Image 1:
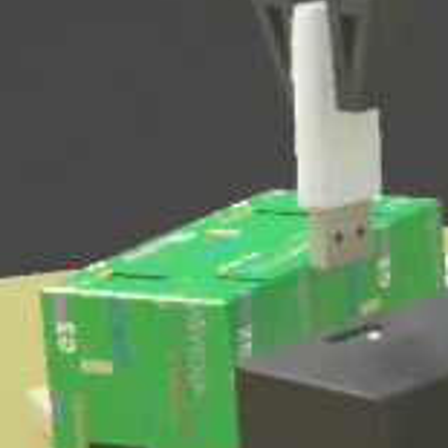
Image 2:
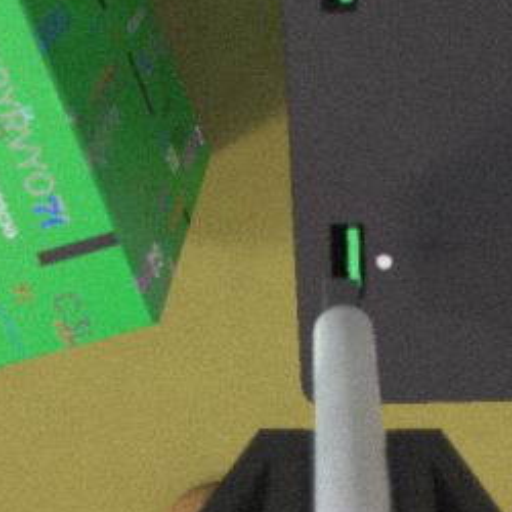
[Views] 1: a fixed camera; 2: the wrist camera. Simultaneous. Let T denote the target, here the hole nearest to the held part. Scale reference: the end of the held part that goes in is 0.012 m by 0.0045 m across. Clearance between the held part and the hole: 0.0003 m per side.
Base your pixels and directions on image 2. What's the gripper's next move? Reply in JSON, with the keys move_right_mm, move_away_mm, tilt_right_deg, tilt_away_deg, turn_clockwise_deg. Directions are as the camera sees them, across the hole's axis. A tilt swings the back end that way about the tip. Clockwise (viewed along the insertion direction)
{"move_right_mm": 0.8, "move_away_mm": -0.8, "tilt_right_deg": -2, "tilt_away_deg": 1, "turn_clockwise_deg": -2}
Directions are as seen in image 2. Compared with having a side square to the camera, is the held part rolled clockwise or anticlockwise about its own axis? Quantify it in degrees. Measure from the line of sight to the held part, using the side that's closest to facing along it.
2 degrees clockwise
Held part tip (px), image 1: (342, 262)
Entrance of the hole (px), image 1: (354, 333)
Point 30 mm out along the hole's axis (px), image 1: (342, 178)
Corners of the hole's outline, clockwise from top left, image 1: (320, 339), (369, 323), (388, 326), (339, 343)
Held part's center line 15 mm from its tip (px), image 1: (340, 184)
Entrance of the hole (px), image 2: (347, 261)
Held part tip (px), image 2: (341, 317)
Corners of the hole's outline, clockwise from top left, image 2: (328, 223), (364, 222), (366, 299), (331, 300)
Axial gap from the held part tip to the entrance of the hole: 14.0 mm
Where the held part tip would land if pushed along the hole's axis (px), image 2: (342, 266)
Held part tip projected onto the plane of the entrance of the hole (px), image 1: (348, 333)
